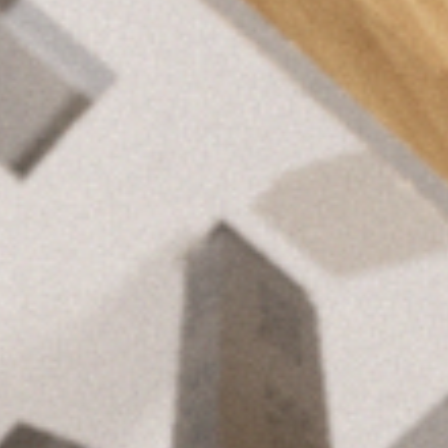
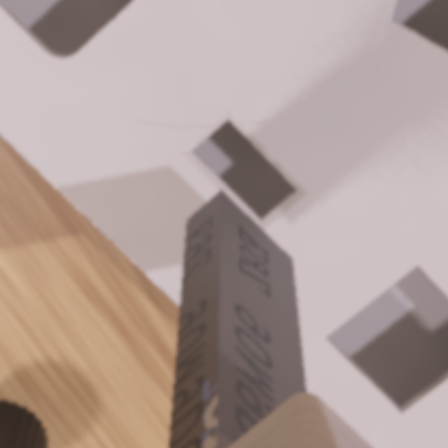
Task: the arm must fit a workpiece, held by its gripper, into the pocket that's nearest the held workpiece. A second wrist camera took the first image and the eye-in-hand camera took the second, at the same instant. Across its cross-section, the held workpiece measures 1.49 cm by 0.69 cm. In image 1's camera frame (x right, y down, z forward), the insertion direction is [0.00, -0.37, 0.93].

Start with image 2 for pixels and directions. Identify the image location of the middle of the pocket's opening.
x=244, y=173
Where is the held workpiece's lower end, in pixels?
x=240, y=236
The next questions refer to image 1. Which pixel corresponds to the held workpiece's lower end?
x=251, y=283
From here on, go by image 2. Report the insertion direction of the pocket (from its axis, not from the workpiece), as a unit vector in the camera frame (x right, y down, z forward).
[0.00, -0.37, 0.93]
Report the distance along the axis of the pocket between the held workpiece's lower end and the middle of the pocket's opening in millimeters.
12.1 mm
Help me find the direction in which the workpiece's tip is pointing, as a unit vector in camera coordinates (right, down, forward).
[0.00, -0.37, 0.93]
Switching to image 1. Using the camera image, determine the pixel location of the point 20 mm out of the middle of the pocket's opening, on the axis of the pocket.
x=248, y=351
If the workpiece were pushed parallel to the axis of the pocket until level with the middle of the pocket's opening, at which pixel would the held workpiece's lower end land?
x=250, y=243
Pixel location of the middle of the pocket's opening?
x=247, y=279
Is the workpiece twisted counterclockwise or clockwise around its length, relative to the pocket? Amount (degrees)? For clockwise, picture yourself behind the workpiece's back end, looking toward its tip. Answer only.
Counterclockwise, 1°
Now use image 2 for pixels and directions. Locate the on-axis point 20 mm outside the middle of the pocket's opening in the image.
x=246, y=227
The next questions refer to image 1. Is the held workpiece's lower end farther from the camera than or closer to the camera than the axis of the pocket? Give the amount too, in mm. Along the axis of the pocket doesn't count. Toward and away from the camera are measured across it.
Closer, 5.0 mm
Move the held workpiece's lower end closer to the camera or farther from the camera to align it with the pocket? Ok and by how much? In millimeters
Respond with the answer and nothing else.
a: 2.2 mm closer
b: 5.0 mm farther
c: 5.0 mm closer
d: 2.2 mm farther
b
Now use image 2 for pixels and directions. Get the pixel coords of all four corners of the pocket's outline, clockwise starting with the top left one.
x=191, y=153, x=228, y=121, x=298, y=193, x=260, y=223
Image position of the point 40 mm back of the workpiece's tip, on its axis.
x=242, y=381
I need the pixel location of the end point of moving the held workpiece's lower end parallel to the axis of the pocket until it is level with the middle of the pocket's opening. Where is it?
x=239, y=203
